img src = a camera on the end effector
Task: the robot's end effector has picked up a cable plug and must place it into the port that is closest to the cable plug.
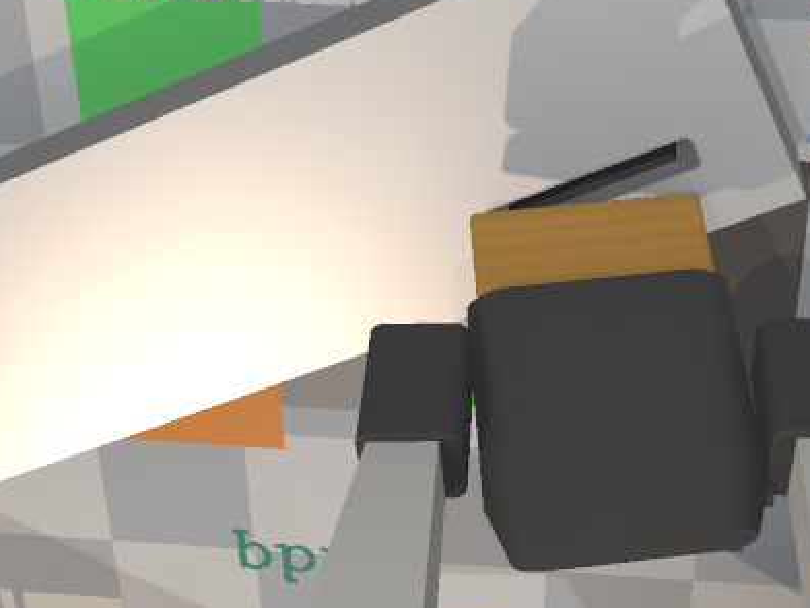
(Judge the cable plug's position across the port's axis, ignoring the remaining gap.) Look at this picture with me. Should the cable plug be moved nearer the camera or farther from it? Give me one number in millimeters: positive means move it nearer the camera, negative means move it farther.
+0.8 mm
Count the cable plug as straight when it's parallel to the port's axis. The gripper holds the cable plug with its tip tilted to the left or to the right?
The tip is tilted to the left.
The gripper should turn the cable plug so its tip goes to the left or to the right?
So the tip goes to the right.
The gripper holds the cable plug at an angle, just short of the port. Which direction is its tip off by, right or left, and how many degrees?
Left, 13 degrees
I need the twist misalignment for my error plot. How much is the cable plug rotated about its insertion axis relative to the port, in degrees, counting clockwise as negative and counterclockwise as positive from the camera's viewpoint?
-24°
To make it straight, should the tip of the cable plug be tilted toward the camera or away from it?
The tip should be tilted 28° away from the camera.
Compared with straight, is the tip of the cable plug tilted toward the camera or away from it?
The tip is tilted 28° toward the camera.
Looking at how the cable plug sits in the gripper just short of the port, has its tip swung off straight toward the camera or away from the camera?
Its tip has swung 28° toward the camera.
